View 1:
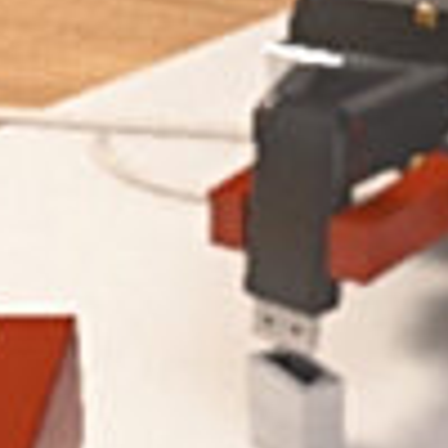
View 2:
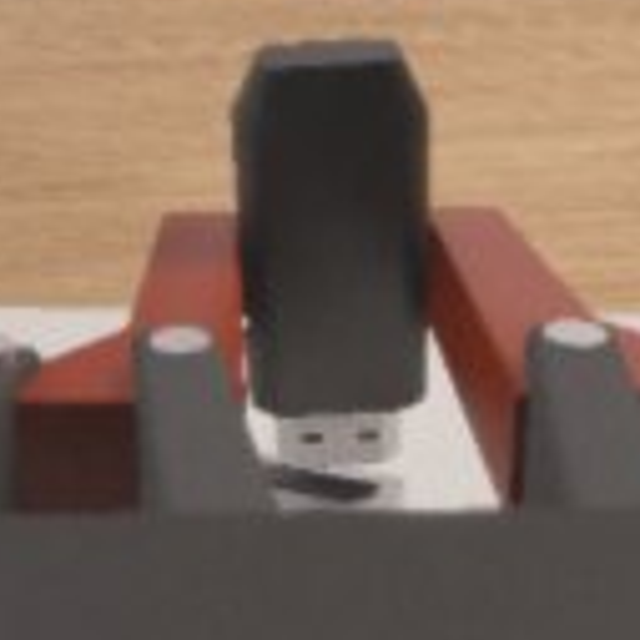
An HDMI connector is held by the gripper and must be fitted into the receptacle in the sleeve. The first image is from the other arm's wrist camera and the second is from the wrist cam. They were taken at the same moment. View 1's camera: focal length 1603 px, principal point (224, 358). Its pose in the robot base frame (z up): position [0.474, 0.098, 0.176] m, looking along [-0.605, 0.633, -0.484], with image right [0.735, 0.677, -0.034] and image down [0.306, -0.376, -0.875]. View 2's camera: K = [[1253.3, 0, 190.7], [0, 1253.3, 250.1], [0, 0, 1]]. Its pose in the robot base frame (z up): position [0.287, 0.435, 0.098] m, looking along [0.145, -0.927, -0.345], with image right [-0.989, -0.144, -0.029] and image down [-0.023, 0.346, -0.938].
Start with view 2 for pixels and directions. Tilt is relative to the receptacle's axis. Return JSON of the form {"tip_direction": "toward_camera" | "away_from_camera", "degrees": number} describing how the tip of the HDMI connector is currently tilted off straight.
{"tip_direction": "away_from_camera", "degrees": 7}
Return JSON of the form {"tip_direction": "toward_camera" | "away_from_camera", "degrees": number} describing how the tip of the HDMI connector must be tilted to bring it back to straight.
{"tip_direction": "toward_camera", "degrees": 7}
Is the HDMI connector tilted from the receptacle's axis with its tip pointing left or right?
right
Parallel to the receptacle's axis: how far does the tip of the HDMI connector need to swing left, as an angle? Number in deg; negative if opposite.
2
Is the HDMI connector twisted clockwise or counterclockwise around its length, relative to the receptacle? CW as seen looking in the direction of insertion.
counterclockwise
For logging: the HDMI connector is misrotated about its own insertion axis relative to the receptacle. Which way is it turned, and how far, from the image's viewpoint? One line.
counterclockwise 22 degrees
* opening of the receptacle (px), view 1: (295, 367)
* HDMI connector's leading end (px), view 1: (286, 342)
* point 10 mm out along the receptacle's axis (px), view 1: (294, 322)
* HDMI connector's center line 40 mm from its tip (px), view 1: (306, 147)
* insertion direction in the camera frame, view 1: [0.03, 0.87, 0.48]
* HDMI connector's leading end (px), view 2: (338, 456)
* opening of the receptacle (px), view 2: (312, 483)
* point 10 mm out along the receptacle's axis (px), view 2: (312, 406)
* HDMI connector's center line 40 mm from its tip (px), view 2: (329, 131)
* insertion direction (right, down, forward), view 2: [0.03, 0.94, 0.35]
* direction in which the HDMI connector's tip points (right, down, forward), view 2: [0.08, 0.89, 0.46]
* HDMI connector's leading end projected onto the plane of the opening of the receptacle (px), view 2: (337, 488)
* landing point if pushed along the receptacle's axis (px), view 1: (286, 360)
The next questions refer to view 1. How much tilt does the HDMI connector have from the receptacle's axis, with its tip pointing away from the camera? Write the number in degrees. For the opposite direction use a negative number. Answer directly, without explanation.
-5
